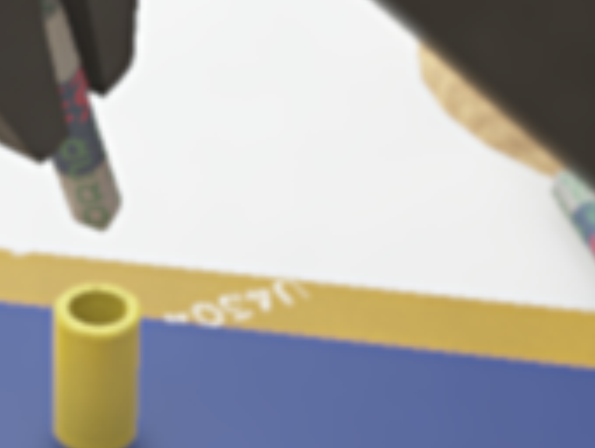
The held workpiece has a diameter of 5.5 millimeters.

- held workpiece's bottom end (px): [102, 225]
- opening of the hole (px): [97, 307]
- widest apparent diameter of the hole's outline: 62 px
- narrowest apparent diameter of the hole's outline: 37 px
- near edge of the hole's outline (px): [97, 326]
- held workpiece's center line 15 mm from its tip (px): [69, 128]
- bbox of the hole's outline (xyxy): [66, 289, 128, 326]
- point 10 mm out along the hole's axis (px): [99, 226]
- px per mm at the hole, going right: 9.8
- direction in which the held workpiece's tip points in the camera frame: [0.27, 0.70, 0.66]
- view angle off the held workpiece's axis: 40 degrees
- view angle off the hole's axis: 53 degrees
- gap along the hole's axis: 10 mm
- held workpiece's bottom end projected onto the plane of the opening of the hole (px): [100, 306]

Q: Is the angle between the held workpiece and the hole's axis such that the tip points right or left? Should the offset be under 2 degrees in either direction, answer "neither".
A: right

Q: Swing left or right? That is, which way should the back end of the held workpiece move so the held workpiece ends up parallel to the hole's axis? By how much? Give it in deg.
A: right, 13 degrees

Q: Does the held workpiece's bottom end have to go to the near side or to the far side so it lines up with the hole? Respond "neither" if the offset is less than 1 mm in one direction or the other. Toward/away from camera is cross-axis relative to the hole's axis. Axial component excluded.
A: neither

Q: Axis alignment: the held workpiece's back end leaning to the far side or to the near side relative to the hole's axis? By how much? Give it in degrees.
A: near side, 17 degrees
